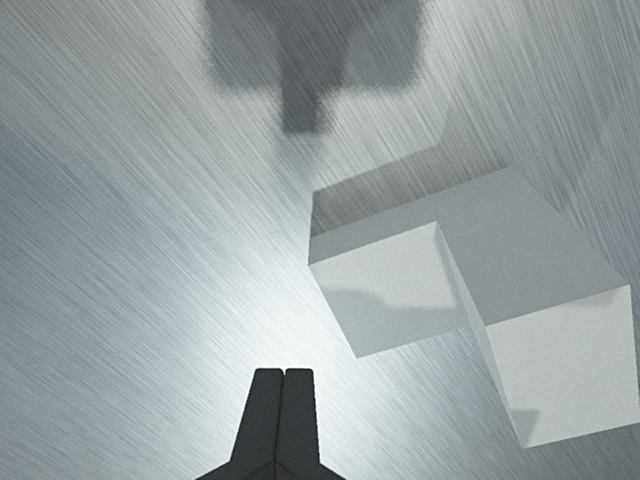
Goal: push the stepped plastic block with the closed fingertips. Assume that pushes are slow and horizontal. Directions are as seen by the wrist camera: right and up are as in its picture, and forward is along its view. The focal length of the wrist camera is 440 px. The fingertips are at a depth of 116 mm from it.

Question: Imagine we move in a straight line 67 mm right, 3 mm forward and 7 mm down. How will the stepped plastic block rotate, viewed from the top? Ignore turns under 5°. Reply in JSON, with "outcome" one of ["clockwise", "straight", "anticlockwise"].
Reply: {"outcome": "anticlockwise"}
